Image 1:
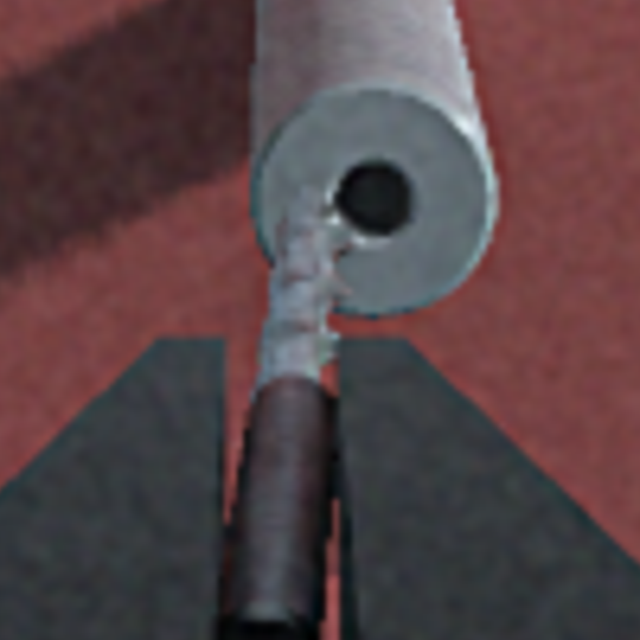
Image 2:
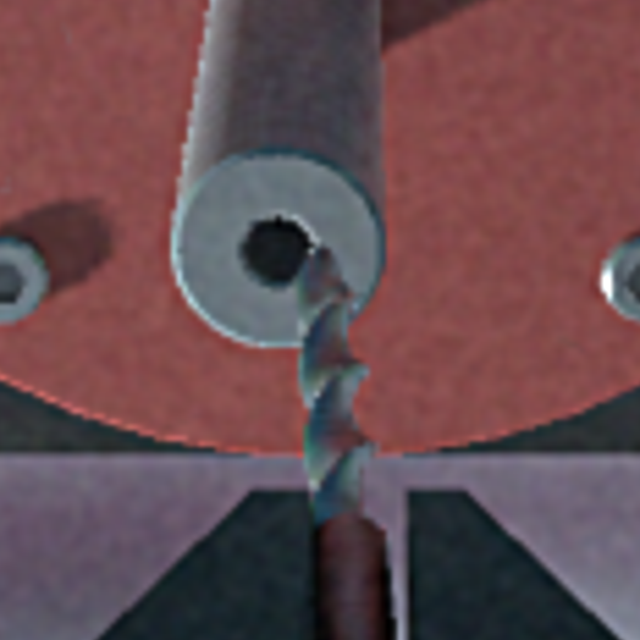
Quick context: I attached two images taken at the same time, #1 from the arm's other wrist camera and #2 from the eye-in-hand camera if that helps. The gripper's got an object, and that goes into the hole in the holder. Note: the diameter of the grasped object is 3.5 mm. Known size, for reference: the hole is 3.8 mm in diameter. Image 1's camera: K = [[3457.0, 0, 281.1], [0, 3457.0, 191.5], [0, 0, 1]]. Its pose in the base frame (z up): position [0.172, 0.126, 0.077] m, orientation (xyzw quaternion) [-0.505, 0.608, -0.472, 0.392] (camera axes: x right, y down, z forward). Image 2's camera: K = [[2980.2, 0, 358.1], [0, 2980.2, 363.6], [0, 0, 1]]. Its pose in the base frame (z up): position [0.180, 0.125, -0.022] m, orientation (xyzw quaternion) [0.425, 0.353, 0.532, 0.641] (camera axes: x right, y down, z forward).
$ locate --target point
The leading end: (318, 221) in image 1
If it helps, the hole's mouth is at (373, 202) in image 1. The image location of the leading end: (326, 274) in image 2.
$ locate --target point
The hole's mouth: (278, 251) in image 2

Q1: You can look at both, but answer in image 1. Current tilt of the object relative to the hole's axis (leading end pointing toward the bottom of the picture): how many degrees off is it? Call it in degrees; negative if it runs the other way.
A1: 1
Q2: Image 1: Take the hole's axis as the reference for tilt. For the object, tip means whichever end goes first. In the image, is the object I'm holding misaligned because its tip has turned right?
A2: Yes
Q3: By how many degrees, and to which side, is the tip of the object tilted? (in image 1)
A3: 2° to the right
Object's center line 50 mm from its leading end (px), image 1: (273, 585)
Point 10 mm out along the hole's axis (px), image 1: (379, 258)
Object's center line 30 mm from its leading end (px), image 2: (346, 533)
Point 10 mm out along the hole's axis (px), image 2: (273, 320)
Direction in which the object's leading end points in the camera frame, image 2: [-0.04, -0.41, 0.91]
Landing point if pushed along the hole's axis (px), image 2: (326, 251)
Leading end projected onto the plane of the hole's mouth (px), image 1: (317, 202)
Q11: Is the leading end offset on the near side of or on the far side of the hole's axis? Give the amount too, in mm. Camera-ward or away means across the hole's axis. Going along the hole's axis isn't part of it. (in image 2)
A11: Near side, 0.1 mm
